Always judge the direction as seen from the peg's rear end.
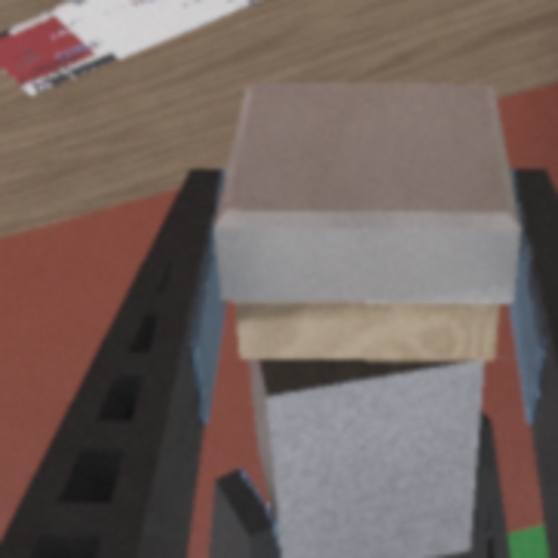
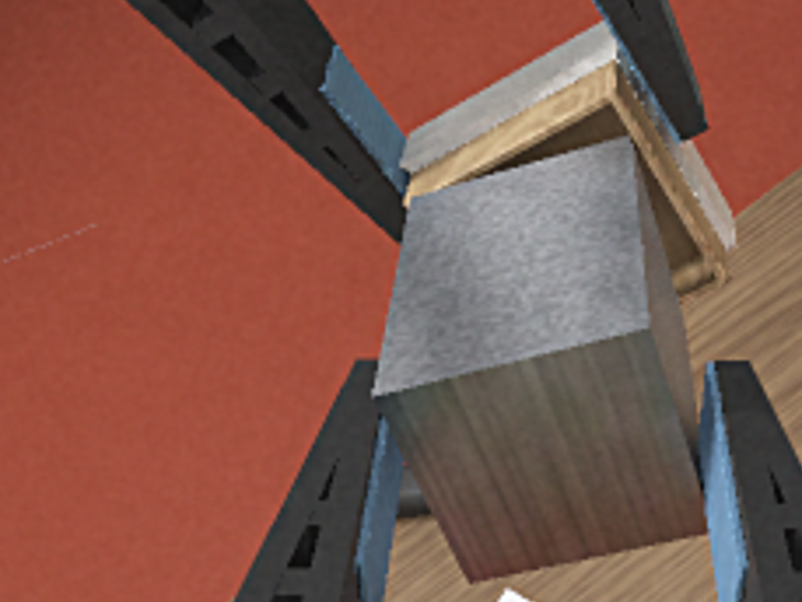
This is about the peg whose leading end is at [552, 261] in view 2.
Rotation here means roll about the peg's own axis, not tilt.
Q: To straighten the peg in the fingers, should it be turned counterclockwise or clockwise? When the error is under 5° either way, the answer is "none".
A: Clockwise

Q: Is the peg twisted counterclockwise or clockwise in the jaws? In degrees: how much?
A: Counterclockwise, 17°

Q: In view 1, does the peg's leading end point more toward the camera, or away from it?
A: Toward
